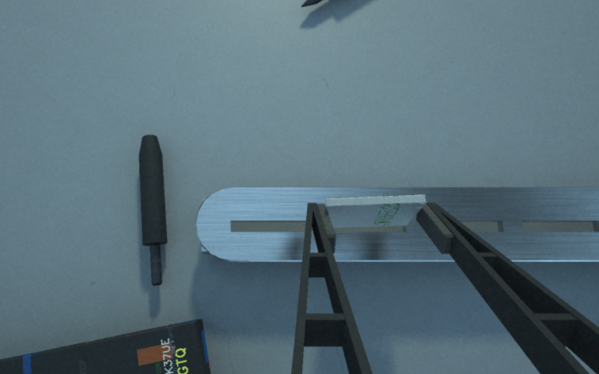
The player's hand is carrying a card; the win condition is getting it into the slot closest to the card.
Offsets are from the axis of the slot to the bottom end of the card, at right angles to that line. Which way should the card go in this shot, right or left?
It should go right.

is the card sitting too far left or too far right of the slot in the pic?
too far left

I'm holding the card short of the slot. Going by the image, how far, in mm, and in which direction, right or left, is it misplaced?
1 mm, left

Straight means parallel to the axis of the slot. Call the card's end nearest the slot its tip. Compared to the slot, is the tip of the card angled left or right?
Right.
